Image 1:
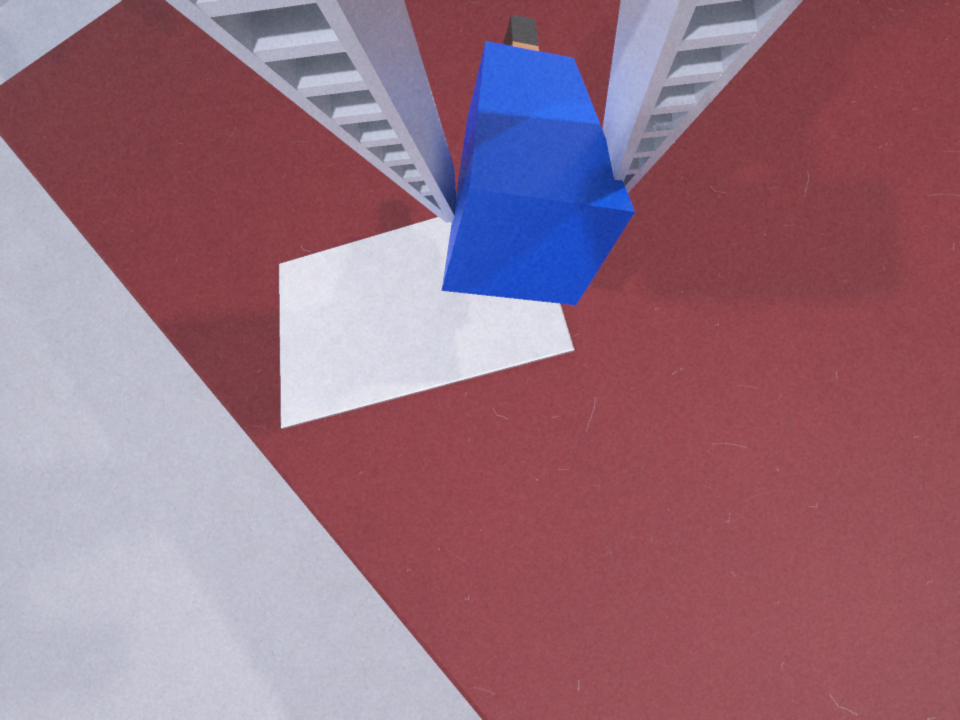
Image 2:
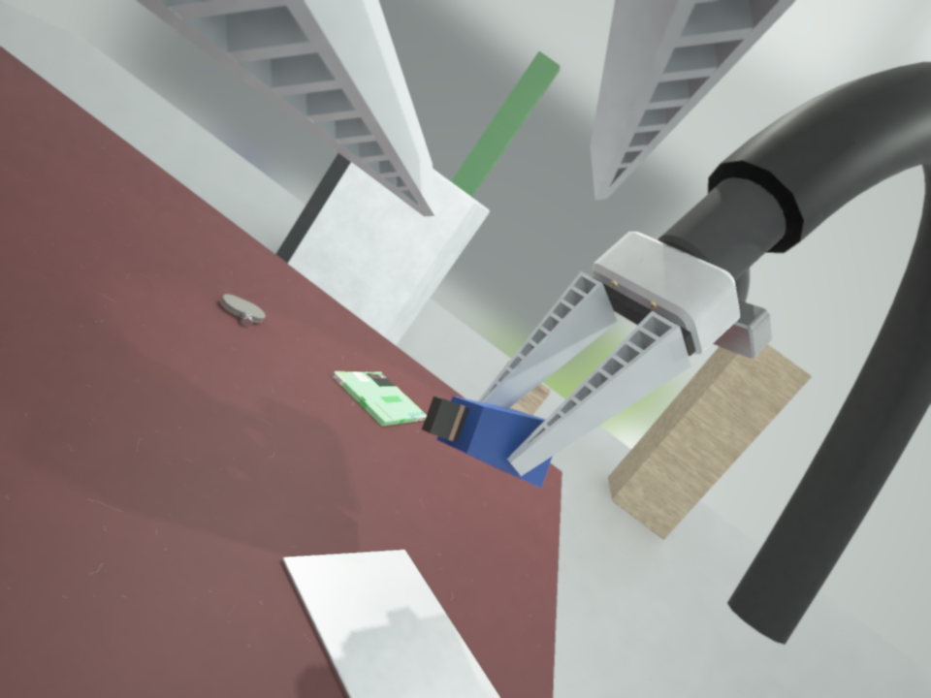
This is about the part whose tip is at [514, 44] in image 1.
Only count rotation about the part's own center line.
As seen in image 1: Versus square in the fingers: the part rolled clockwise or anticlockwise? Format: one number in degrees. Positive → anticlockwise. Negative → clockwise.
-19
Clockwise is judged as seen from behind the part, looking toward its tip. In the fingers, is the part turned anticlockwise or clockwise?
Clockwise
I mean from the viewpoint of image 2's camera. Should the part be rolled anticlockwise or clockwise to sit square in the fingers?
Clockwise
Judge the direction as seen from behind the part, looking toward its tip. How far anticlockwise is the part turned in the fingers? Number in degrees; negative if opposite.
-19
